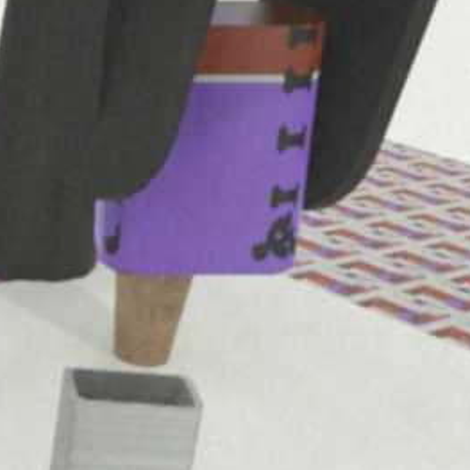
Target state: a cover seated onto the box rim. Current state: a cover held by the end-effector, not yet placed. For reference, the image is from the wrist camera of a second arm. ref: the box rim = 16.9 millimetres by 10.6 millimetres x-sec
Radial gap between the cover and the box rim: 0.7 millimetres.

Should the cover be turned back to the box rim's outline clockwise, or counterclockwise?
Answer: counterclockwise
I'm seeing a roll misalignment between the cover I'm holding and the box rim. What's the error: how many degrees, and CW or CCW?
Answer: 2° CW
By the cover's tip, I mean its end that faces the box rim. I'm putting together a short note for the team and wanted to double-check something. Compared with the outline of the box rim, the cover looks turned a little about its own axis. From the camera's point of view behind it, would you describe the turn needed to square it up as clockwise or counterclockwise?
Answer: Counterclockwise
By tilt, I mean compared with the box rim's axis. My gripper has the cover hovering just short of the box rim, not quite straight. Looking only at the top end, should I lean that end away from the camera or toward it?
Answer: Away from the camera.
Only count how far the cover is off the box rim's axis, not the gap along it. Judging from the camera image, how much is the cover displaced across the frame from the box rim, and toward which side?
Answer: 4 mm toward the right
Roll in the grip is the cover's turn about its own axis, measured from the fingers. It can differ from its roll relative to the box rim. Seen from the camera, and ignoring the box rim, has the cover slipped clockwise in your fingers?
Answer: Yes
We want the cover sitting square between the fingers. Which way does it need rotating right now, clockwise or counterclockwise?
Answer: It needs rotating counterclockwise, by 27°.
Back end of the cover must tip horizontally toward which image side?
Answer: Right
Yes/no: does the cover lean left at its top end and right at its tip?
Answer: yes
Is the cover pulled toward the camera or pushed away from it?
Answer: pulled
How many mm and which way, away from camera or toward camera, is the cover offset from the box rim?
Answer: 3 mm toward the camera.
